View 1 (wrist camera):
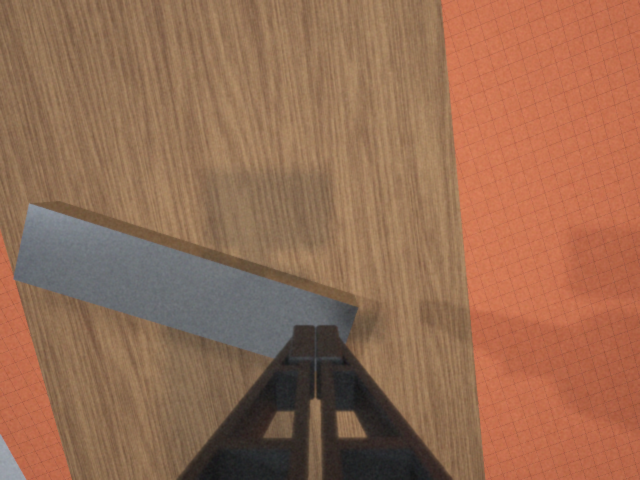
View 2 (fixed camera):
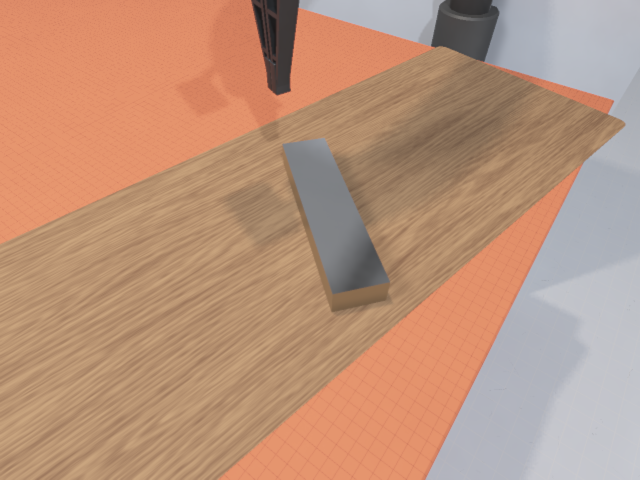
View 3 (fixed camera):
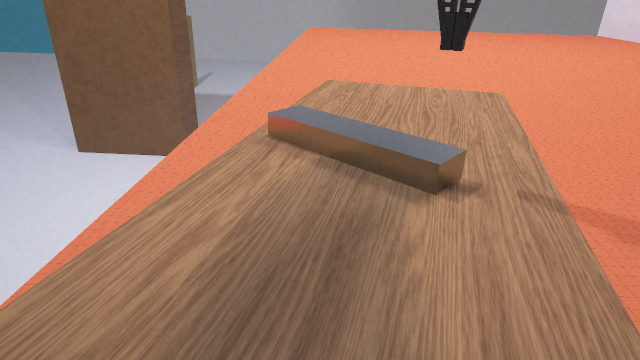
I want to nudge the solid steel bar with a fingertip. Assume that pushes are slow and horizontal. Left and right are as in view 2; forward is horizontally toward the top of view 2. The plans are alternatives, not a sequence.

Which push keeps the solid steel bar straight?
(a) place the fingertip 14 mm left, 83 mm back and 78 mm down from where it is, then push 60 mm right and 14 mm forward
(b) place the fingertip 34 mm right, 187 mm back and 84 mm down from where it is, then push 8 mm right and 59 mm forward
(b)

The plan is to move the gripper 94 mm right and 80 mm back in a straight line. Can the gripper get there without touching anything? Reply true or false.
true

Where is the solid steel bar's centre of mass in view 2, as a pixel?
(327, 212)

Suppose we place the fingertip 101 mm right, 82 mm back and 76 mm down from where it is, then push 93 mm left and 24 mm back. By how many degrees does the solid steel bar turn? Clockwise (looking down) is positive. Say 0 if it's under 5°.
39

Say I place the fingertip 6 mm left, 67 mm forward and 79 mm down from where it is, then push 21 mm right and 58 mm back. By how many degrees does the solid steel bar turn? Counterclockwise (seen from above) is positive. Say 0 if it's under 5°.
0

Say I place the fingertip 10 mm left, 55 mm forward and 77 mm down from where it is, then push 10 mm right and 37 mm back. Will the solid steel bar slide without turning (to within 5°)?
Yes.

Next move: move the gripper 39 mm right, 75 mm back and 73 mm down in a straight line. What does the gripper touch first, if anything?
The solid steel bar

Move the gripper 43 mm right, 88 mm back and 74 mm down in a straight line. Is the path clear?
No
